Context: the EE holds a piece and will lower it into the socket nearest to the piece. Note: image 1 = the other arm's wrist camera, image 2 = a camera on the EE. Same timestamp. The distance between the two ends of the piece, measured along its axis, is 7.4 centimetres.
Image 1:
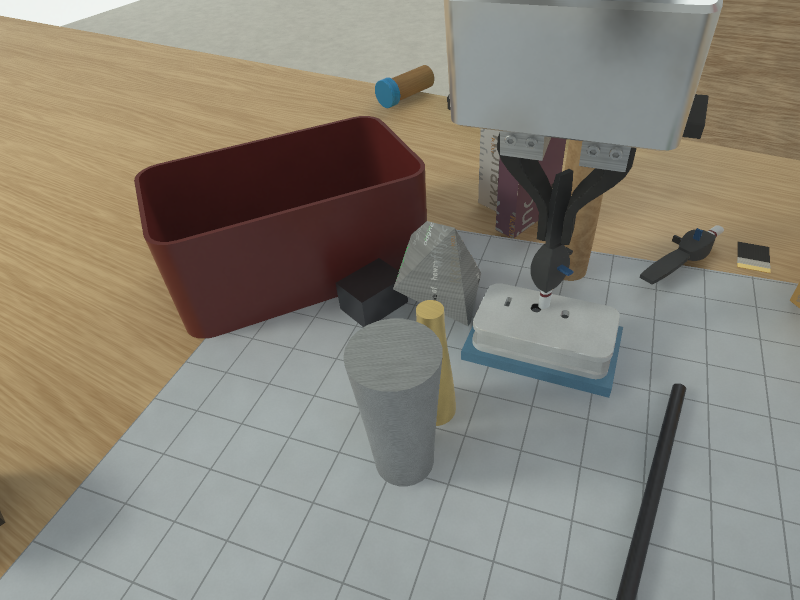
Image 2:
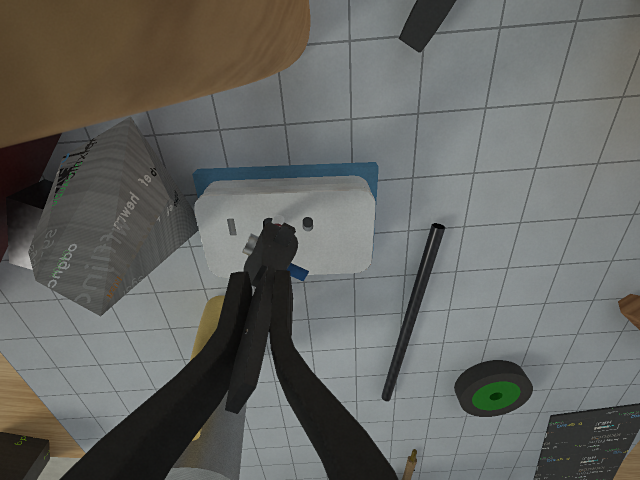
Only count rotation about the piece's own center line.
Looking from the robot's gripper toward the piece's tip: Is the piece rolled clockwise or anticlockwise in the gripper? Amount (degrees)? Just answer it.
clockwise, 31°
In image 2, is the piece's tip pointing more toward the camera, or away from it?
away
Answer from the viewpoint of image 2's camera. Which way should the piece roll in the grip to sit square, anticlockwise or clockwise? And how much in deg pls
anticlockwise, 31°
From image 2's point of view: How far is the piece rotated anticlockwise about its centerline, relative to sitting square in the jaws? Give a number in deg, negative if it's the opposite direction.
-31
